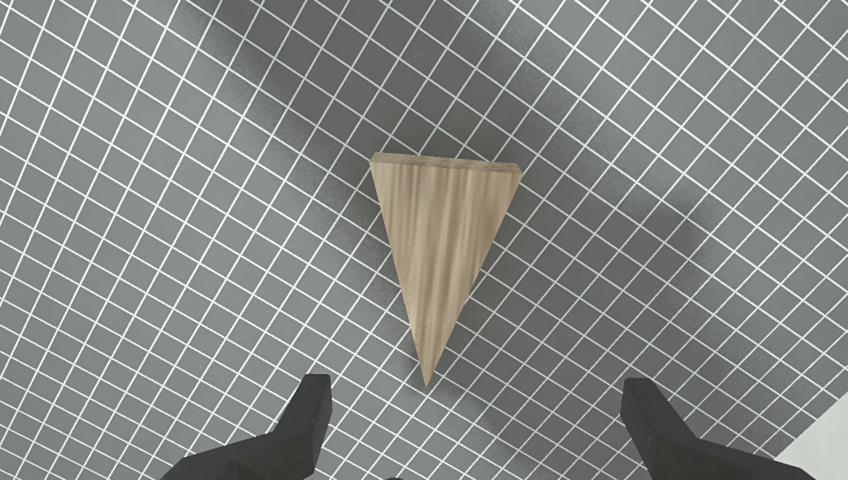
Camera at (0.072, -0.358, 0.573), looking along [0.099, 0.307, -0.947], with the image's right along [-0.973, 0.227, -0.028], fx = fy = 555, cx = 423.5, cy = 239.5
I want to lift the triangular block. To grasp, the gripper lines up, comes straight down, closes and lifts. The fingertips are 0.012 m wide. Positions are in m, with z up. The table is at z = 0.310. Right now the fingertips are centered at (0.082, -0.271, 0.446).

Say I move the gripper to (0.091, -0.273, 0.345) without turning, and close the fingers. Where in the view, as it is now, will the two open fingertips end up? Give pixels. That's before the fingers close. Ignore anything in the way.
(351, 259) and (526, 261)

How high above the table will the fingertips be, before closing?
0.035 m

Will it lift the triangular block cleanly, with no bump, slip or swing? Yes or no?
No

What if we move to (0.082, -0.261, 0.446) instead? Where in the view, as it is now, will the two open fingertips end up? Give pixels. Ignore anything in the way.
(341, 423) and (626, 427)

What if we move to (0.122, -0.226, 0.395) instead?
(289, 432) and (489, 435)

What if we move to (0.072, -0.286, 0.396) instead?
(372, 266) and (598, 267)

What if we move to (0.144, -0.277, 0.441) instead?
(120, 404) and (389, 408)

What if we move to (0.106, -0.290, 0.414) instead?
(259, 295) and (503, 298)
